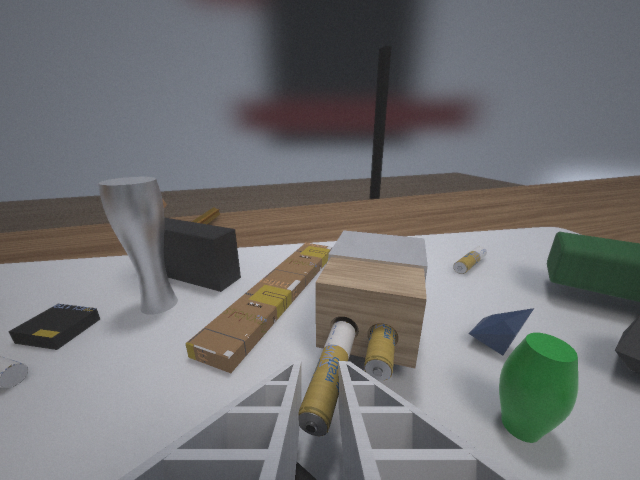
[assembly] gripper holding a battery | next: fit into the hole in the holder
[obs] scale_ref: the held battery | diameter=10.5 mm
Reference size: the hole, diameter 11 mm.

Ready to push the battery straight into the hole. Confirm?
Yes. It's lined up and straight, so slide it straight in.
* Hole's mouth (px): (344, 328)
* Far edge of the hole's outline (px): (341, 337)
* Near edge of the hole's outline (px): (347, 319)
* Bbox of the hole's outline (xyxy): [332, 318, 356, 338]
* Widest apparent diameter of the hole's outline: 25 px
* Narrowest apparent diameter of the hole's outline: 19 px
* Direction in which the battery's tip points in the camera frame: [0.29, -0.36, 0.89]
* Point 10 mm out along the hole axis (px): (338, 344)
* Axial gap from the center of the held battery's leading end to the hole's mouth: 1.2 mm
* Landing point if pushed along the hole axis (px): (344, 328)
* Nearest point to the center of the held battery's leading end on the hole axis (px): (343, 330)
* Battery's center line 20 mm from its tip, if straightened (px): (332, 364)
